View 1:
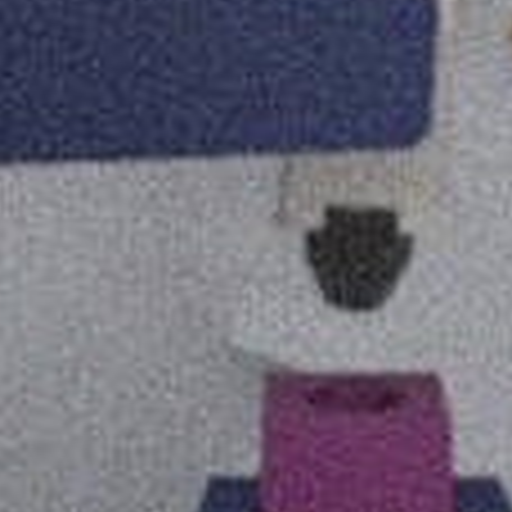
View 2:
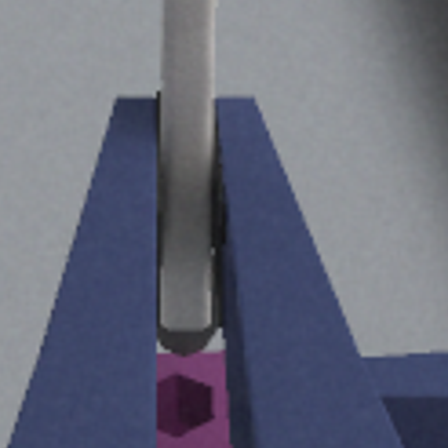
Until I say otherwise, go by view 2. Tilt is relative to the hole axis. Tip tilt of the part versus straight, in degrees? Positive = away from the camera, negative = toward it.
-3°
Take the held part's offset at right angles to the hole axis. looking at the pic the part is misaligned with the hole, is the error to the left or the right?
to the right
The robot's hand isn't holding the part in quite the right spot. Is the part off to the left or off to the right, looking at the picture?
It's off to the right.
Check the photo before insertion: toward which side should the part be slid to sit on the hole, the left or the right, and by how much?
The left, 1.8 mm
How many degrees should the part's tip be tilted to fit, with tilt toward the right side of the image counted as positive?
4°
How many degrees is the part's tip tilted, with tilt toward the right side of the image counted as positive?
-4°
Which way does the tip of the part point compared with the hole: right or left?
Left
